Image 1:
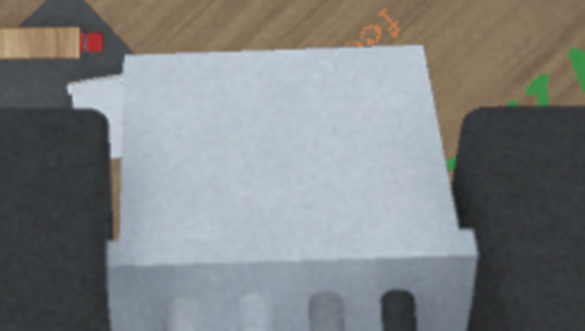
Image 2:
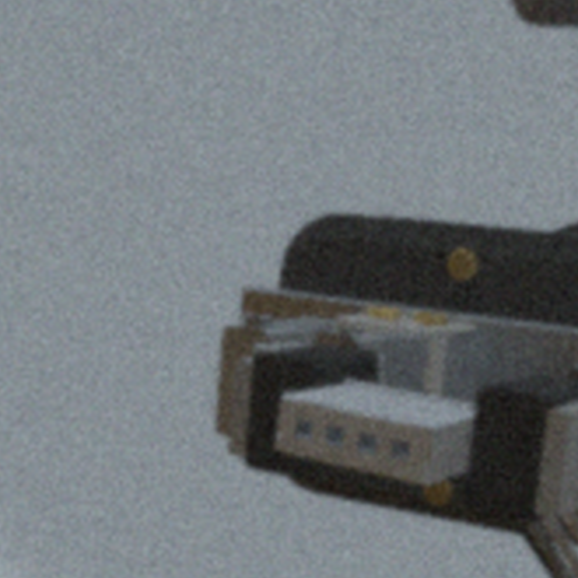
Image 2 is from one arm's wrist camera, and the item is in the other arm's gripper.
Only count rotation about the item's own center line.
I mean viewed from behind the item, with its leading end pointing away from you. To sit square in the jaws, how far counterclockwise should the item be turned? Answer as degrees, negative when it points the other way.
-2
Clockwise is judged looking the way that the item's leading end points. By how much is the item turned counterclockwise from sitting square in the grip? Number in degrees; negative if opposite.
2
